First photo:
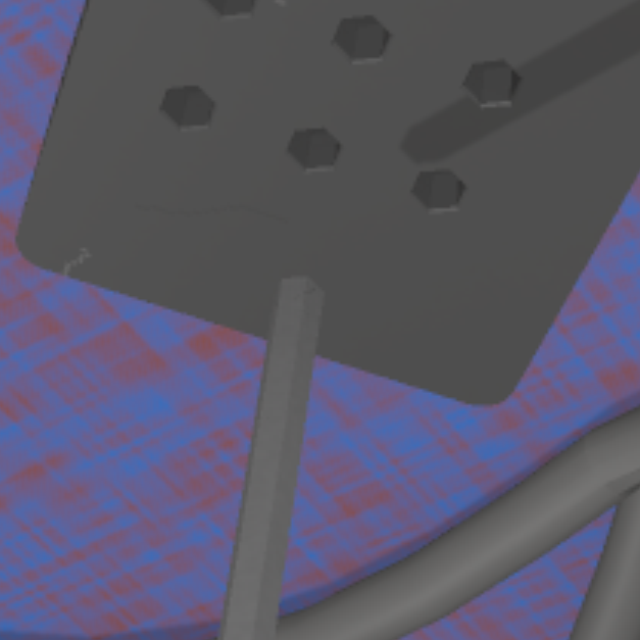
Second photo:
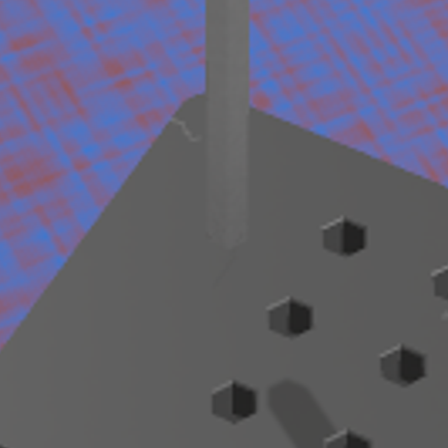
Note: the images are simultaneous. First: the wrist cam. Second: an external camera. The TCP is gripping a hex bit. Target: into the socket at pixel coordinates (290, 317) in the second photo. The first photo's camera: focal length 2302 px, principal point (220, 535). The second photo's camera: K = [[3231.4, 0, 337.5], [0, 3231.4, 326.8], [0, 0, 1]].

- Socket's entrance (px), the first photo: (314, 150)
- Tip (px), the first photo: (299, 292)
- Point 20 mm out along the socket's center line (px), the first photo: (283, 346)
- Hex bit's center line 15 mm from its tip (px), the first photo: (275, 449)
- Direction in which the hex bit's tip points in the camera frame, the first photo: [0.12, -0.73, 0.67]
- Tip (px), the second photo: (227, 233)
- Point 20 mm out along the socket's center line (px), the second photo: (295, 147)
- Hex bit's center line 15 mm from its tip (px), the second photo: (227, 99)
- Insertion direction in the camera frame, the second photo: [-0.03, 0.61, 0.79]
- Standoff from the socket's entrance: 9.1 mm
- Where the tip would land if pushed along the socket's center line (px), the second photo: (227, 308)
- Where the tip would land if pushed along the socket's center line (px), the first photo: (313, 207)

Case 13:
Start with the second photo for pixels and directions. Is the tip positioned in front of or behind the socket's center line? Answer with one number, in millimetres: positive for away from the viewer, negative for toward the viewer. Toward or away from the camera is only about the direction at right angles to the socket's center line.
0.8

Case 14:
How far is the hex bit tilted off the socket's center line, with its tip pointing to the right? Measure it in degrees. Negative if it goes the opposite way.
0

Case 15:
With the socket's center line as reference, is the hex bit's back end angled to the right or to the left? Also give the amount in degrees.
0 degrees
